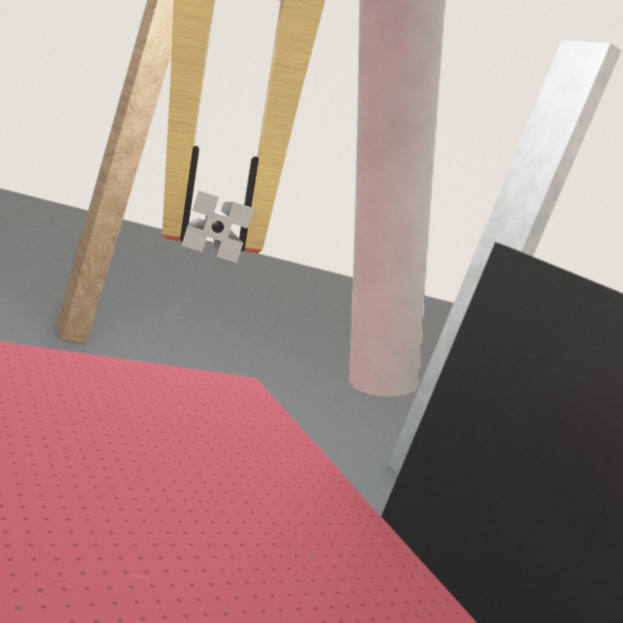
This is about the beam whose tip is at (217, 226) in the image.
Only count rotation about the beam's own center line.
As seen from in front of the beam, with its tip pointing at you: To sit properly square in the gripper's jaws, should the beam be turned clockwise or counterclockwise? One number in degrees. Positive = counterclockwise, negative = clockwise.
9
